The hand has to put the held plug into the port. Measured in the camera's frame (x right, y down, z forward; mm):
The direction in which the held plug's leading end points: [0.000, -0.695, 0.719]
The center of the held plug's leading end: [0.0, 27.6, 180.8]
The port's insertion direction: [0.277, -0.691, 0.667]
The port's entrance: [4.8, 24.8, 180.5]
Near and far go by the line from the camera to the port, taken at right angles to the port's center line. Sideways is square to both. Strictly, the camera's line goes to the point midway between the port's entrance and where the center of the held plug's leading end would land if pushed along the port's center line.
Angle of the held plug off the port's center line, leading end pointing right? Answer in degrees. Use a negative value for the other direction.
-15

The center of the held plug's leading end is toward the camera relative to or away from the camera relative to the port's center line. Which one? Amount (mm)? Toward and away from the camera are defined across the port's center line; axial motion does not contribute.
away, 2.9 mm

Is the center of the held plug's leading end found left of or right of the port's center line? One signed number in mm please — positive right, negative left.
-3.6

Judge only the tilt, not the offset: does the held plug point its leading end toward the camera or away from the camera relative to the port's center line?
away
